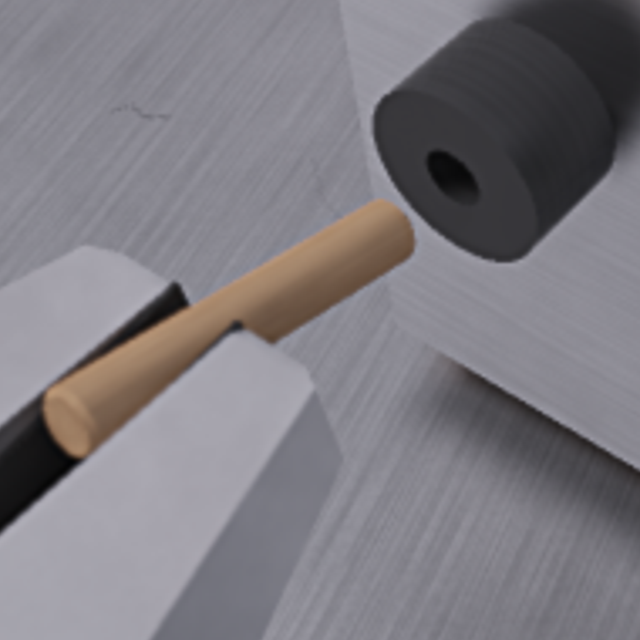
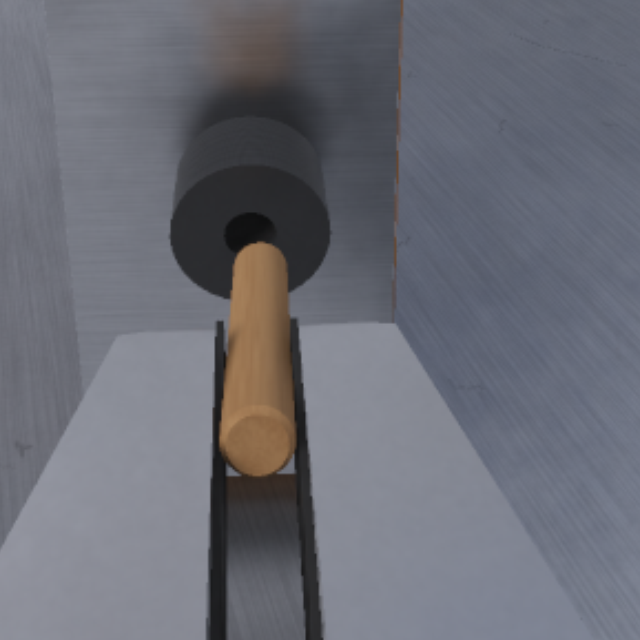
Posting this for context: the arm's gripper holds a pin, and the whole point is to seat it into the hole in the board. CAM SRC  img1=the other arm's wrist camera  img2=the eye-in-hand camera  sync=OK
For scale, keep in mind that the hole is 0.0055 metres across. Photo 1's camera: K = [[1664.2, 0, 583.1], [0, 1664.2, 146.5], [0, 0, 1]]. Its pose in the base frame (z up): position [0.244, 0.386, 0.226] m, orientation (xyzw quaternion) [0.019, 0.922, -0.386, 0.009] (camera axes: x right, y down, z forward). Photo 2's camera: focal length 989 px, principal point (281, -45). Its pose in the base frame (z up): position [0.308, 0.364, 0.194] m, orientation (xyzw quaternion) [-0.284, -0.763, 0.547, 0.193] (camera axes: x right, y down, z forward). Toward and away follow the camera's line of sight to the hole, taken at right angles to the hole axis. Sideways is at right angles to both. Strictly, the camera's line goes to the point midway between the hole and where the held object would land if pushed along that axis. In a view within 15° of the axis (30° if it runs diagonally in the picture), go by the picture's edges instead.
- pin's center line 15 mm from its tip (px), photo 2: (259, 339)
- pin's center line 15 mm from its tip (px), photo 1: (245, 318)
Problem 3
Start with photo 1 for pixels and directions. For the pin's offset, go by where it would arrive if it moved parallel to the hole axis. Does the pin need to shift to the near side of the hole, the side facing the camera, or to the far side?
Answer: far
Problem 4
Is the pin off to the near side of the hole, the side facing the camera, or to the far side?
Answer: near
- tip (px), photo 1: (393, 228)
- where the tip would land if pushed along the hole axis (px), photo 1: (460, 166)
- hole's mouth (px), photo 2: (250, 235)
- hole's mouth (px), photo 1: (453, 178)
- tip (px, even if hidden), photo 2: (260, 266)
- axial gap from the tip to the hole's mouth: 8 mm
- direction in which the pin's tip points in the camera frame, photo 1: [0.60, -0.38, 0.71]
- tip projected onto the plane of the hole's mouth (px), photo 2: (259, 219)
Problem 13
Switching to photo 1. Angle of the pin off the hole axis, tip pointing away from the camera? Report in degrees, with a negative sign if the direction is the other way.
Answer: 11
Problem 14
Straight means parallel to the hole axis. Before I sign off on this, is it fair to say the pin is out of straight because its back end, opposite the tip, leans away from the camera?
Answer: No
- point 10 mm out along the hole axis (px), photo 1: (367, 256)
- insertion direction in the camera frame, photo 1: [0.60, -0.58, 0.56]
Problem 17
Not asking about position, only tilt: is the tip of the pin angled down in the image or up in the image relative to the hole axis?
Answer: down
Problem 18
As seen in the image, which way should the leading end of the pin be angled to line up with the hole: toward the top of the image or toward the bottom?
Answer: top
